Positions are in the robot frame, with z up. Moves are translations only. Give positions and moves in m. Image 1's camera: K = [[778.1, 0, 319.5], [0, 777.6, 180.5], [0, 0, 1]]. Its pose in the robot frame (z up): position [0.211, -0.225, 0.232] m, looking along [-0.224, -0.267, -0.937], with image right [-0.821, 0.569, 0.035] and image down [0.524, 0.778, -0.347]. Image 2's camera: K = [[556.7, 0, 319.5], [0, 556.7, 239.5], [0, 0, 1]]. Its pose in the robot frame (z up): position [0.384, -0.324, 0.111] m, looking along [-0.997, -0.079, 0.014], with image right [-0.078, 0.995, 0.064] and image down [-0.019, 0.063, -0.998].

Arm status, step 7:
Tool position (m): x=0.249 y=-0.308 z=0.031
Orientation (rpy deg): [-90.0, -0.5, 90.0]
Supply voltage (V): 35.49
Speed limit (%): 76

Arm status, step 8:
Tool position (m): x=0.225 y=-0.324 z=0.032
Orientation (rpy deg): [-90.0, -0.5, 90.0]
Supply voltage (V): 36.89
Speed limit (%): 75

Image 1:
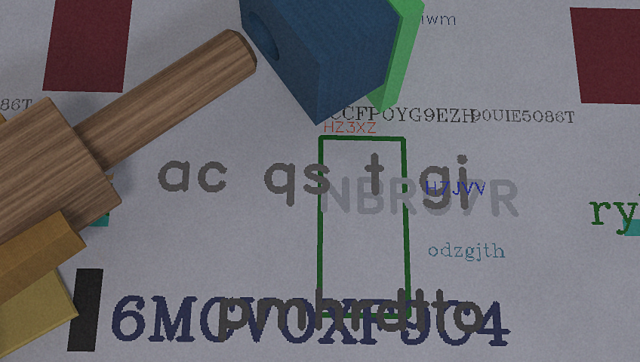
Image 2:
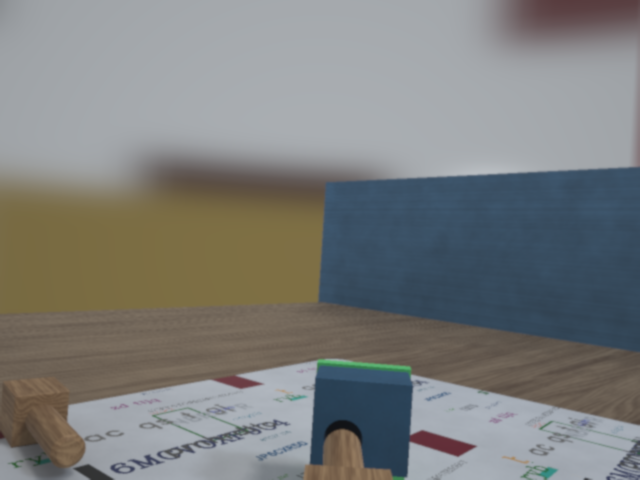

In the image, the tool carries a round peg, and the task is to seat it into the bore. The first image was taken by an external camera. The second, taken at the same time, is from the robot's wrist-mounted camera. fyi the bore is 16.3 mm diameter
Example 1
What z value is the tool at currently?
0.032 m
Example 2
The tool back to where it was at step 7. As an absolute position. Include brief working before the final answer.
Now at x=0.225 y=-0.324 z=0.032
Move by x=0.024 y=0.016 z=-0.001
x: 0.225 + 0.024 = 0.249
y: -0.324 + 0.016 = -0.308
z: 0.032 - 0.001 = 0.031
So: x=0.249 y=-0.308 z=0.031
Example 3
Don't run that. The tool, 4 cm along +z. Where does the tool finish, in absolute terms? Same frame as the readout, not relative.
x=0.225 y=-0.324 z=0.072
